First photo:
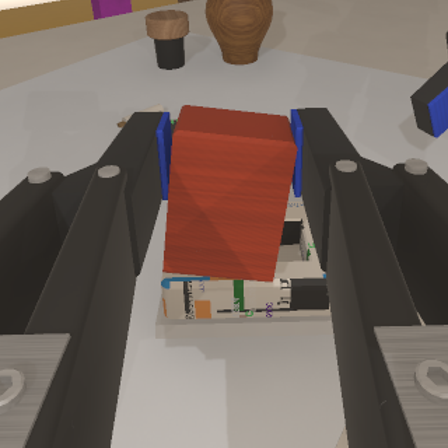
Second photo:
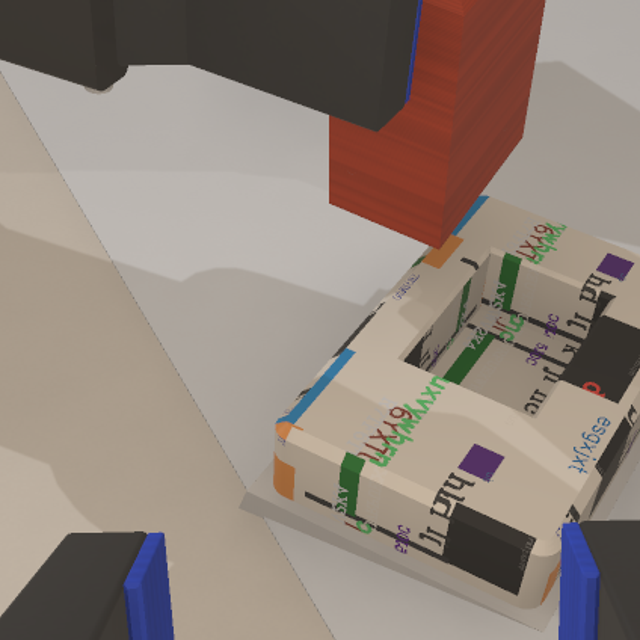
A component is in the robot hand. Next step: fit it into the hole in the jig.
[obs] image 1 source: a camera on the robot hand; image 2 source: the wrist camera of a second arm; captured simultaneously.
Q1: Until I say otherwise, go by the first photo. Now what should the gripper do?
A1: Swing the component's back end 8° to the left, pivoting on its leading end. Move the component 14.6 mm to the right and 26.6 mm away from the viewer. Then push it straight in.

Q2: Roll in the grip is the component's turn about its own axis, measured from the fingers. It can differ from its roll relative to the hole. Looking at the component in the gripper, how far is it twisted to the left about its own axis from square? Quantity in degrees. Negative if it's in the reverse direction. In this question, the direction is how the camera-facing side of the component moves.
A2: 0
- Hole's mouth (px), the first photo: (258,239)
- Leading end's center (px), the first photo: (218,256)
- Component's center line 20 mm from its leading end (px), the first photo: (225,206)
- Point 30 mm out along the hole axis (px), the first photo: (257,174)
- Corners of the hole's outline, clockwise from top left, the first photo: (213,221), (300,219), (309,259), (210,262)
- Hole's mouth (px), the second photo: (511,326)
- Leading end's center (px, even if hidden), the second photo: (427,174)
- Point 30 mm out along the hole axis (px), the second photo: (542,188)
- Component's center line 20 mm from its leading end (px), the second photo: (435,85)
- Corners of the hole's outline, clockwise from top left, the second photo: (491,249), (611,297), (533,413), (403,357)
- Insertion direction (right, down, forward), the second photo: [-0.09, 0.64, 0.77]
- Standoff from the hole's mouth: 14.0 mm
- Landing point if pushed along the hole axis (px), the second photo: (419,235)
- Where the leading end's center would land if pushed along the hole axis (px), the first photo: (220,288)
